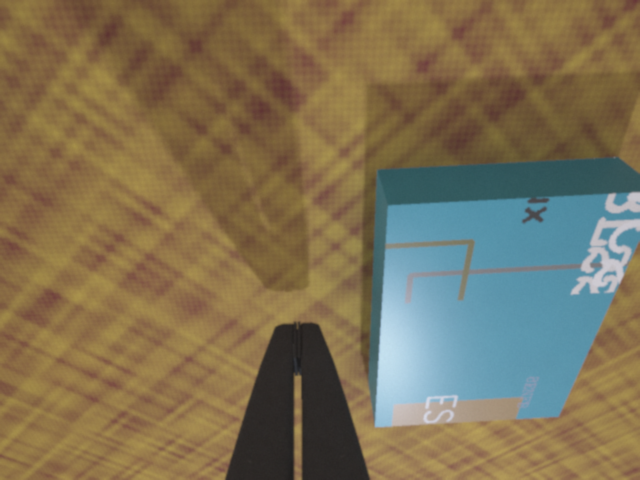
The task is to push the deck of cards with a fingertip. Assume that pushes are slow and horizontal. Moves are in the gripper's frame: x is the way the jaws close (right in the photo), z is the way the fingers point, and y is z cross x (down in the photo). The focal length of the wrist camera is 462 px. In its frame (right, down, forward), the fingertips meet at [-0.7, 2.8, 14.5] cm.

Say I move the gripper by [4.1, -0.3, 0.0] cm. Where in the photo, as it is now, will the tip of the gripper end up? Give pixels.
[428, 317]

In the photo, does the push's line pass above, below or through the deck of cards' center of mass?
Through it

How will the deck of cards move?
It slides along with almost no turn.
